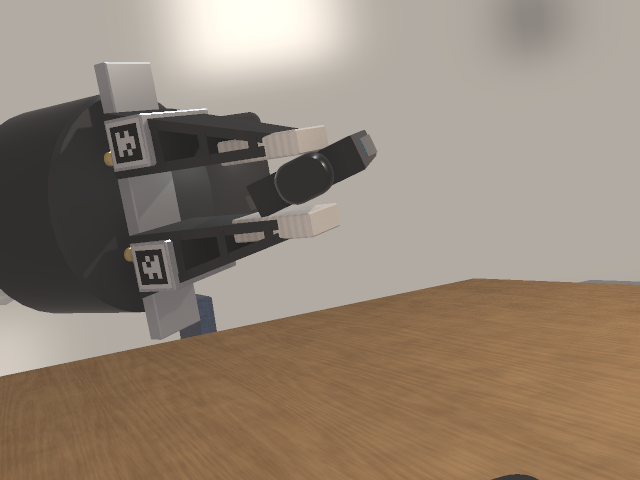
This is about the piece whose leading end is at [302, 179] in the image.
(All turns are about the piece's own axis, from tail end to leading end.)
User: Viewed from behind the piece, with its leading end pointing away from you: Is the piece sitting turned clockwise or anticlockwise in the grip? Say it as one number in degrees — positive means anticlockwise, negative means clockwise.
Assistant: -16.9

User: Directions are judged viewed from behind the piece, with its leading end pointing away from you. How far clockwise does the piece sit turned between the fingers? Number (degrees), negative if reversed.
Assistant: 16.9

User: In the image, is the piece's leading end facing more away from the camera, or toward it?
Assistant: toward
